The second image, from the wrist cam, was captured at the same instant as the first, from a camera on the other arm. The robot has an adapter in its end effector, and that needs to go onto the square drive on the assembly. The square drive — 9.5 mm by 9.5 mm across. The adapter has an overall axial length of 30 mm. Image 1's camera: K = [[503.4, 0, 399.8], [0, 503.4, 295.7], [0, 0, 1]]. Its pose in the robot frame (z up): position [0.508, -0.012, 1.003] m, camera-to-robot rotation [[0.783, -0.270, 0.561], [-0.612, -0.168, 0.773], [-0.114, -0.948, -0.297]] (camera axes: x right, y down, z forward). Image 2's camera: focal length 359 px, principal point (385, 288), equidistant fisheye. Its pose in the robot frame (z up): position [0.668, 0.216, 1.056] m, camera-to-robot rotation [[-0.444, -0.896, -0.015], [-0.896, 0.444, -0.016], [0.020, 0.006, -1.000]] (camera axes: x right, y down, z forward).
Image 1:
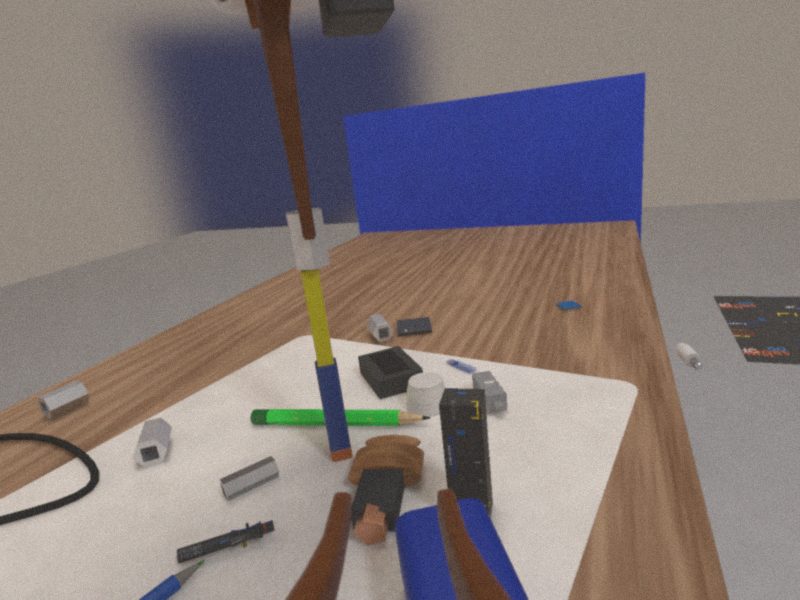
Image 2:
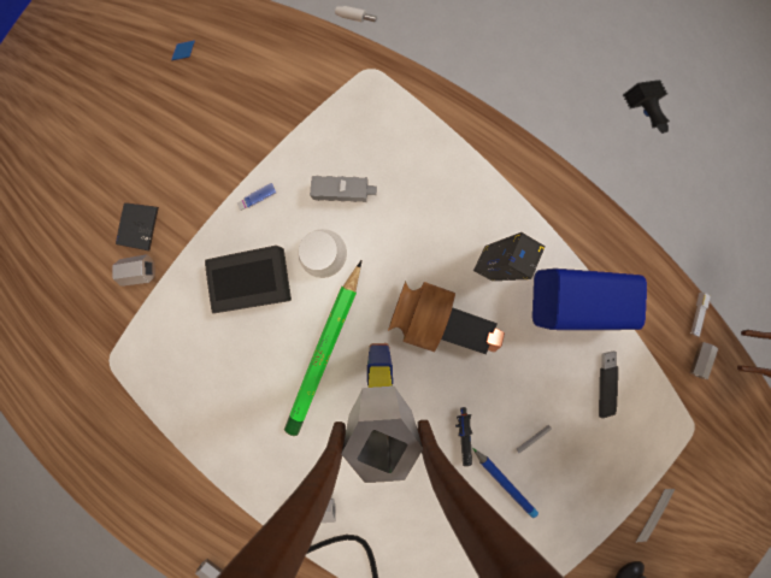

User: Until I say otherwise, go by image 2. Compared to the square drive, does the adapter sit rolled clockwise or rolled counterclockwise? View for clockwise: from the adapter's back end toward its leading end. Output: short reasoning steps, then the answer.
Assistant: Across its leading end, its midline runs from (355, 401) to (404, 423)
Matched to the square drive, that would run from (353, 412) to (407, 411)
So it's rolled about 27° clockwise
Final answer: Clockwise
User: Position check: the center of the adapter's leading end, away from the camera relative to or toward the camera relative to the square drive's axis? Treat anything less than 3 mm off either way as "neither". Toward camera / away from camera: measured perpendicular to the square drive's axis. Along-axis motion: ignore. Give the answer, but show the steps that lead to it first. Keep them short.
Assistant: Image 2: leading end at (380, 412), square drive at (380, 416)
Image 1: leading end at (312, 265), square drive at (309, 268)
Let g be the gap along the axis, d the offset away from image 2's camera, and s the offset to the right in image 2
s ≈ -0.2 mm
In image 2 it looks -1.5 mm out along the axis: 0.36 g + 0.93 d = -1.5
In image 1 it looks 1.4 mm out along the axis: 0.98 g - 0.22 s = 1.4
Solving: g = 1.4 mm, d = -2.1 mm
Final answer: neither
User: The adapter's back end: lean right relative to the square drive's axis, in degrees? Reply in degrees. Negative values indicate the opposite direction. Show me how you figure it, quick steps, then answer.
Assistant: Leading end at (380, 412)
30 mm back along its center line: (382, 452)
If it were straight, that would be at (381, 452)
The difference has a component of 1.2 px right
At about 3.99 px/mm, that's 1.2 / 3.99 = 0.3 mm
Its back end leans asin(0.3 / 30) = 1° that way, so its leading end points left
Final answer: 1
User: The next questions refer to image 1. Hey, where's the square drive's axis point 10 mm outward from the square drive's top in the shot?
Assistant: (306, 251)
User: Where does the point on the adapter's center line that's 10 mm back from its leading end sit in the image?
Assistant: (309, 247)
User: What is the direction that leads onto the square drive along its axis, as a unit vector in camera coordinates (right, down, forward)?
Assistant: [0.11, 0.95, 0.30]
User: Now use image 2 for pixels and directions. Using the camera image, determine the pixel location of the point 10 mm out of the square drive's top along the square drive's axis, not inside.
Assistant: (381, 428)
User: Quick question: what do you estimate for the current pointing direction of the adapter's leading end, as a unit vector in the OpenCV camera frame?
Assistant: [-0.03, -0.01, 1.00]
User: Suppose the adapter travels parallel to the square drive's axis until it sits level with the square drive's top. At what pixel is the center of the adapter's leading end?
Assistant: (380, 411)
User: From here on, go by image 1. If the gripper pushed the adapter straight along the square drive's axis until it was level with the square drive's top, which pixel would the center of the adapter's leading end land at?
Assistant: (313, 268)
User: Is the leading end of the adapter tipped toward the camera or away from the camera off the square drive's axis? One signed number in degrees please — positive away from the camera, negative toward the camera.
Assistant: 1
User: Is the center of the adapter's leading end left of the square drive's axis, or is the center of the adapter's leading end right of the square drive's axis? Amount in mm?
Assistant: Right, 2.2 mm
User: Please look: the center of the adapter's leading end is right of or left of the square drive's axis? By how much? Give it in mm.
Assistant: Right, 2.2 mm
